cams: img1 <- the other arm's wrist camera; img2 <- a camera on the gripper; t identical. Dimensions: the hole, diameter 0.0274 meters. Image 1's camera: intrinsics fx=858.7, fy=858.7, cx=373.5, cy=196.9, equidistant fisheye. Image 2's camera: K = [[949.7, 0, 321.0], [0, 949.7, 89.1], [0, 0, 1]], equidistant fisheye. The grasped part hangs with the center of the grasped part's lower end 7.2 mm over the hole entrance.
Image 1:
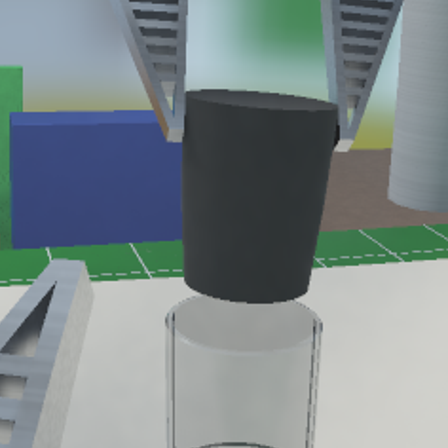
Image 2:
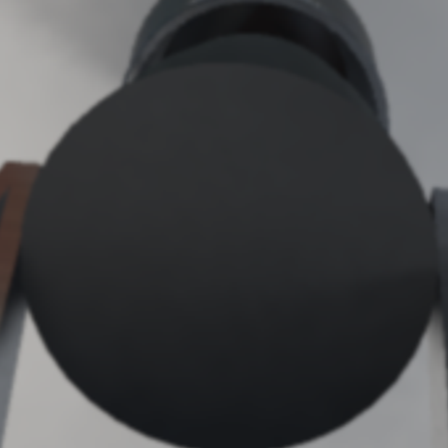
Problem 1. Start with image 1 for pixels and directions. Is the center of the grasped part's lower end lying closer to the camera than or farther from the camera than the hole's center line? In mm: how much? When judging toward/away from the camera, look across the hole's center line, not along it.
Farther, 1.0 mm

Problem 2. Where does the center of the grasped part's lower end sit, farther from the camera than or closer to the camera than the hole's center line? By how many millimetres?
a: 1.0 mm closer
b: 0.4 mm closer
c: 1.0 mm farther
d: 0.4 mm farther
c

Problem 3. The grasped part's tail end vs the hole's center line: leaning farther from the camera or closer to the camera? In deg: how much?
Farther, 3.1°

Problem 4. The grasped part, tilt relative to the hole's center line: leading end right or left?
Left

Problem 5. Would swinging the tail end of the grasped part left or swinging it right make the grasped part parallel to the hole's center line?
Left

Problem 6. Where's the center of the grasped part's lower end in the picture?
(246, 282)

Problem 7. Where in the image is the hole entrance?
(244, 319)

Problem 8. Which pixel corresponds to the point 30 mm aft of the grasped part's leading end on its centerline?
(259, 123)

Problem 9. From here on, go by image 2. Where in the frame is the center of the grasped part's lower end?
(249, 150)

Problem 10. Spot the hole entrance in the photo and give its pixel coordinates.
(252, 128)

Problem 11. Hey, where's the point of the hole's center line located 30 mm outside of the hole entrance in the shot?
(252, 195)

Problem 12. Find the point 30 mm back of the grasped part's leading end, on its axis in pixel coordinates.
(230, 252)

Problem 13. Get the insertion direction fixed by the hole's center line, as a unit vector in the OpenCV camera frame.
[-0.07, -0.13, 0.99]

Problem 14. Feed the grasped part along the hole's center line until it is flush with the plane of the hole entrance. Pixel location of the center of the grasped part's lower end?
(249, 137)

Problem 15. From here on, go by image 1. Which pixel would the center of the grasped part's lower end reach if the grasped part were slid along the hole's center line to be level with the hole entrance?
(244, 317)

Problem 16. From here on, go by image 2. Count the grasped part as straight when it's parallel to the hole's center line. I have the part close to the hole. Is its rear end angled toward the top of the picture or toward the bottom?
Bottom

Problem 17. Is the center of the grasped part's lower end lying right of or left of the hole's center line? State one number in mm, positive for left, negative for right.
0.3
